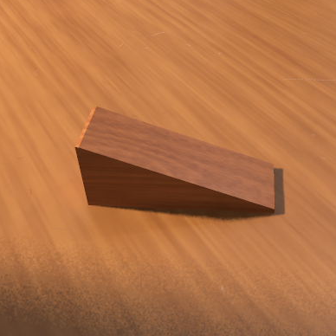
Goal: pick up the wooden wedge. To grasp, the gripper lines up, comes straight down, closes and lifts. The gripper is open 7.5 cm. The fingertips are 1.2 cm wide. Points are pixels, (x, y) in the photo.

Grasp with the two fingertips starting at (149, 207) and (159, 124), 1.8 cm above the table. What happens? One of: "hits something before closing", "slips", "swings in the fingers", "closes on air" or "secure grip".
secure grip
